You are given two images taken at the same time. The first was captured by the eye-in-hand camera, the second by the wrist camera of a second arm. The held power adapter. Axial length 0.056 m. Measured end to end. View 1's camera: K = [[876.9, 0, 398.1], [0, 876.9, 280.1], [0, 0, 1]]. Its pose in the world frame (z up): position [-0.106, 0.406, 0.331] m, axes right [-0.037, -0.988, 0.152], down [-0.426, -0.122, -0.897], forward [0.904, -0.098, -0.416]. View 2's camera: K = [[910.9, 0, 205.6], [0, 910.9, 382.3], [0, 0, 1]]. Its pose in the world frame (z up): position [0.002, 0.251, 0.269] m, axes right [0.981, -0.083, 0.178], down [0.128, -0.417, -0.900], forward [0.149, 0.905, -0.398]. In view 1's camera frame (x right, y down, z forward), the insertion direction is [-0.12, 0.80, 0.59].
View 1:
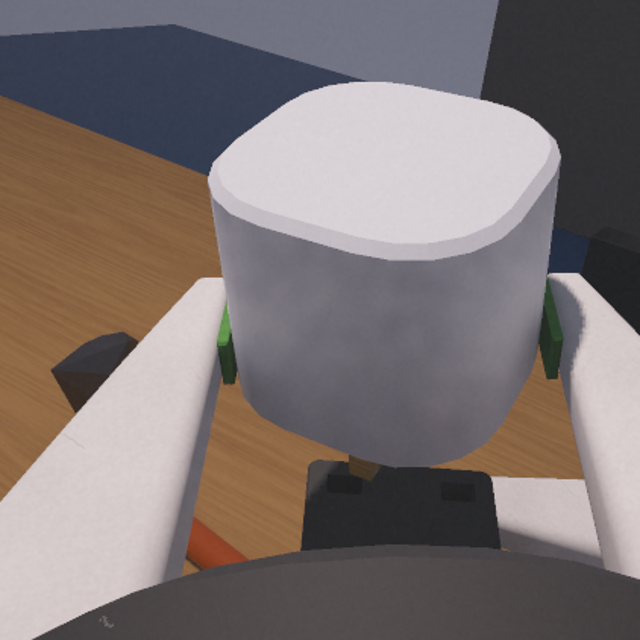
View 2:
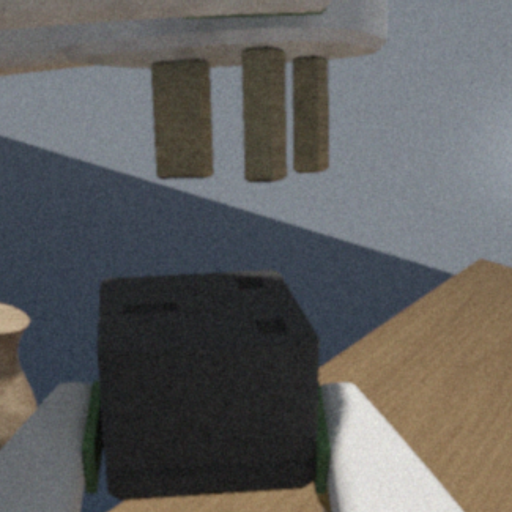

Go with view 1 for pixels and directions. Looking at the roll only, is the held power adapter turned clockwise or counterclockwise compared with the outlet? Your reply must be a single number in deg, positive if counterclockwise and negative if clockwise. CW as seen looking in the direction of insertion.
-28
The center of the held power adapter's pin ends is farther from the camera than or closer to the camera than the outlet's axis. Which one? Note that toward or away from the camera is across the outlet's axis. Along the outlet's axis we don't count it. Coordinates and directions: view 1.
farther
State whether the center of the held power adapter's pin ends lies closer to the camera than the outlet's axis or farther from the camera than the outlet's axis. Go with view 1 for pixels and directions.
farther
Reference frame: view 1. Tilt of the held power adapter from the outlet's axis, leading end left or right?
right
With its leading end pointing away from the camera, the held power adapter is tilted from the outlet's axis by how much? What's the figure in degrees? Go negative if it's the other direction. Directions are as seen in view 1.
1
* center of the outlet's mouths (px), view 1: (402, 528)
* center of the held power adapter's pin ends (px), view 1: (391, 433)
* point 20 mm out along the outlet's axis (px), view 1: (417, 454)
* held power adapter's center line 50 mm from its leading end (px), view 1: (388, 188)
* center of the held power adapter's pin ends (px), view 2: (230, 177)
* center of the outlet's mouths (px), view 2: (199, 305)
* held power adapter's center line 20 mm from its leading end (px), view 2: (226, 37)
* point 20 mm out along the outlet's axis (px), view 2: (195, 175)
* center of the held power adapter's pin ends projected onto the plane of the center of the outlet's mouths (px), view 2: (231, 295)
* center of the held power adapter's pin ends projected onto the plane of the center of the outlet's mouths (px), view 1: (379, 502)
